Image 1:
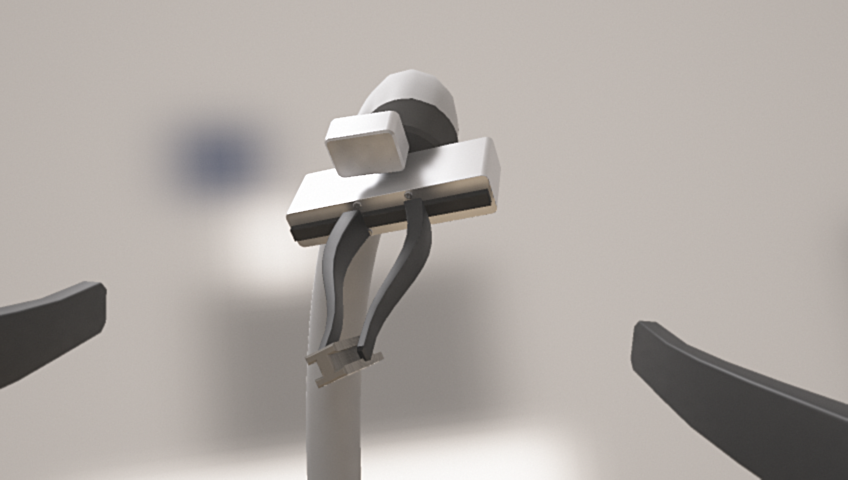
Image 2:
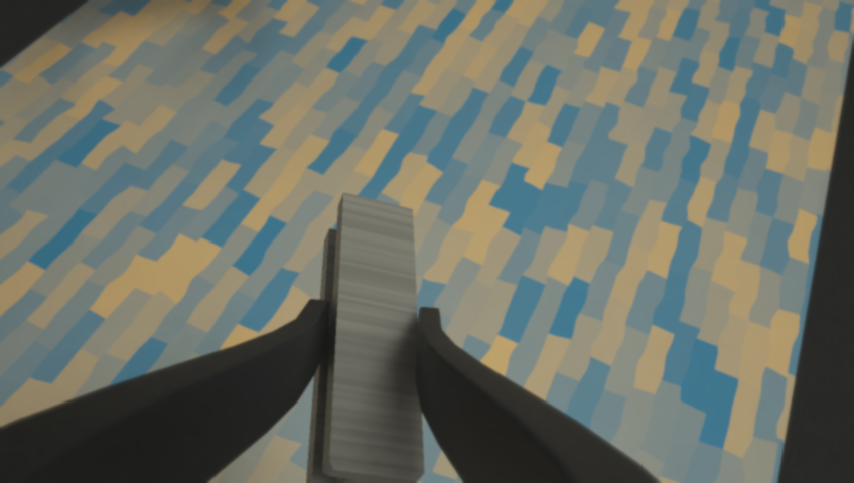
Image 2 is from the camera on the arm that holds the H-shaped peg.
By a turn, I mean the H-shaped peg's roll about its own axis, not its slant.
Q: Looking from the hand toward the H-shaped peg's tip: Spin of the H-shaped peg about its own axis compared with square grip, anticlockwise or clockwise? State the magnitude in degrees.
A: 17.1° clockwise
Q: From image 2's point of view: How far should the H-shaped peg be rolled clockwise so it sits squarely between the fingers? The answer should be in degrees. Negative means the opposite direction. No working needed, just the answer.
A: -17.1
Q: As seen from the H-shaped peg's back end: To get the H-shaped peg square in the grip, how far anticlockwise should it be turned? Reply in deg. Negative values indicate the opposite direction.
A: 17.1
